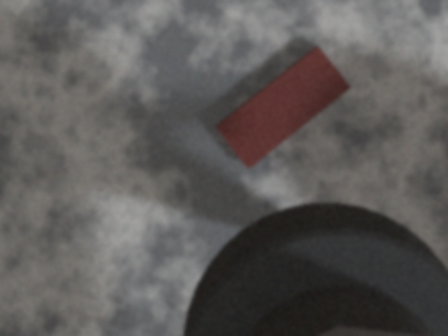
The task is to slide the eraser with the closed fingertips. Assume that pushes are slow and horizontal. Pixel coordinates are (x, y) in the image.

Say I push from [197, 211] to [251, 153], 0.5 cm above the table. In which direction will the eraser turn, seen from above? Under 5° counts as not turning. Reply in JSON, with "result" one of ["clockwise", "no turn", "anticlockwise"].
{"result": "no turn"}
